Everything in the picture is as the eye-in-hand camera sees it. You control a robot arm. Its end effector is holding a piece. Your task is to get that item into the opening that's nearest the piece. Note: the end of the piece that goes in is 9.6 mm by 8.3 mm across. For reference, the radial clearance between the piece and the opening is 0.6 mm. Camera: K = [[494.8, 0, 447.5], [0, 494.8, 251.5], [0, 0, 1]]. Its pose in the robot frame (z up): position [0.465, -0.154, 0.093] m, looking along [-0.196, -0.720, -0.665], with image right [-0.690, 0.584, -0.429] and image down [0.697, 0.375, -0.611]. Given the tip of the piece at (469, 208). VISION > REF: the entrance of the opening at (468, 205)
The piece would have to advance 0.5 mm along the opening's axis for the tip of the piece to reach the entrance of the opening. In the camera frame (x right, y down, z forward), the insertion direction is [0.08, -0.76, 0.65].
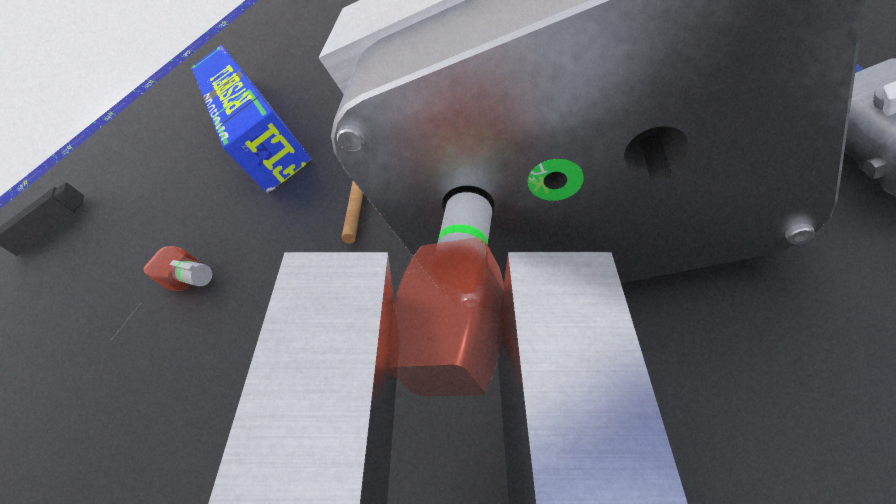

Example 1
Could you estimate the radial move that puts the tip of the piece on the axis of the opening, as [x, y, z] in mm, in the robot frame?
[0.1, -0.1, 0.3]
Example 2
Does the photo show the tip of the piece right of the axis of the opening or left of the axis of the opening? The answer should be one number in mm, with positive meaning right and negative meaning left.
0
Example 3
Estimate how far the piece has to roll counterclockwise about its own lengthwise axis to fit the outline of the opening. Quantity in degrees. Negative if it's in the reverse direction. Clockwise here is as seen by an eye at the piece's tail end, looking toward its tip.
2
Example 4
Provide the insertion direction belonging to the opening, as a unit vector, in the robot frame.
[-0.71, -0.70, 0.00]
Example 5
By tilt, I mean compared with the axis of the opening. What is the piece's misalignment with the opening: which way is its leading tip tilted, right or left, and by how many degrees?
Right, 5 degrees
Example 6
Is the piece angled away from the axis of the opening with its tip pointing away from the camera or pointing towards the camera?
Towards
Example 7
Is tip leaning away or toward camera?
toward
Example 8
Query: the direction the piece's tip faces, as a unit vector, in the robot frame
[-0.77, -0.64, 0.00]
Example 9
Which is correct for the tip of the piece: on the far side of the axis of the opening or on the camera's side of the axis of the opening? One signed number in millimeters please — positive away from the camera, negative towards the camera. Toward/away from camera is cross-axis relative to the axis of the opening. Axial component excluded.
0
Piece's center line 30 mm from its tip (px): (440, 361)
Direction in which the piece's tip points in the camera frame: [0.16, -0.78, 0.61]
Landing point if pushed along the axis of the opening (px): (469, 206)
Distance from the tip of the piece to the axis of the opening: 0 mm
